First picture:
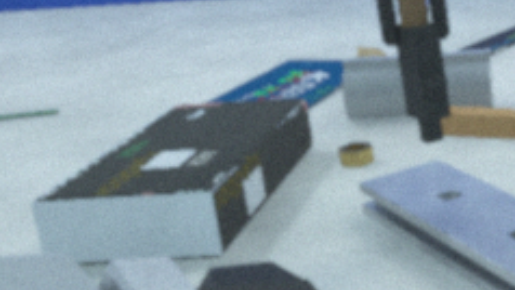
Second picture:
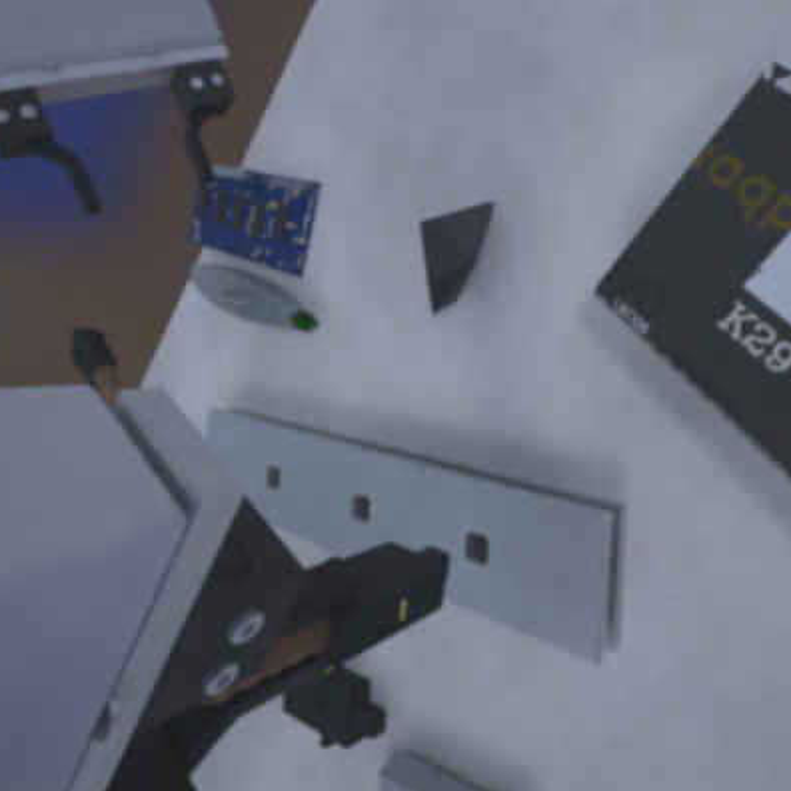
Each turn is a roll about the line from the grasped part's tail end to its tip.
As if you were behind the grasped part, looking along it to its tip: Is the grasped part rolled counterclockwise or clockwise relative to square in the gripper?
Counterclockwise
